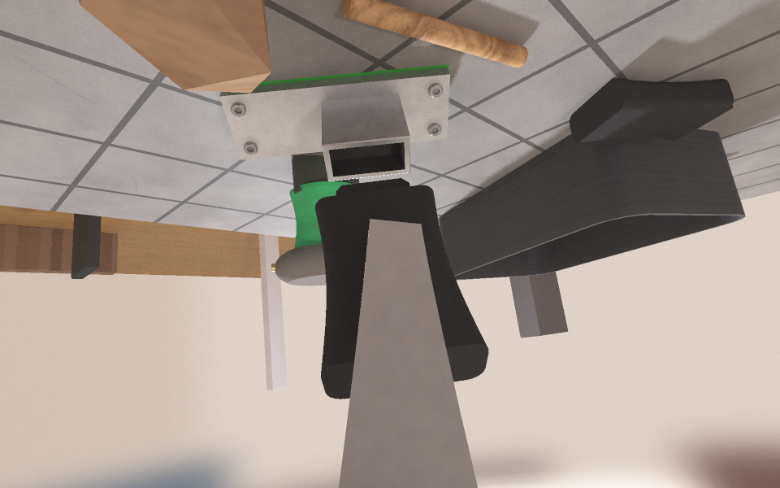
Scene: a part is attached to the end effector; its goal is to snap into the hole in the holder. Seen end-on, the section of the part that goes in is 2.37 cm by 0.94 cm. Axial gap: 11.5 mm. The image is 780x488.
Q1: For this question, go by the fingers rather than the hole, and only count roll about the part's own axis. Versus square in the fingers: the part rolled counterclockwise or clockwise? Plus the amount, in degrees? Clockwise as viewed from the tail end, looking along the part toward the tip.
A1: Counterclockwise, 10.6°
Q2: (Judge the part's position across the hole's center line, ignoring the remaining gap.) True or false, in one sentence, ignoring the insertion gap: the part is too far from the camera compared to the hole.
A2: True, it is too far from the camera.
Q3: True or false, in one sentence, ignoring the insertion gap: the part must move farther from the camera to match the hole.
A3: False, it must not move farther from the camera.
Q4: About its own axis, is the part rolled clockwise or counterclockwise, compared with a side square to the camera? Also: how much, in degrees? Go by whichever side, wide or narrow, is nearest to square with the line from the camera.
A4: Clockwise, 4.2°
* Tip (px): (372, 191)
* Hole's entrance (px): (367, 159)
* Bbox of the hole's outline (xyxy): [328, 142, 405, 176]
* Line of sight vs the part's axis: 37.8°
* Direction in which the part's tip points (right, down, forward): [-0.14, -0.68, 0.72]
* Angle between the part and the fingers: 10.8°
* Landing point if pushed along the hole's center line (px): (369, 170)
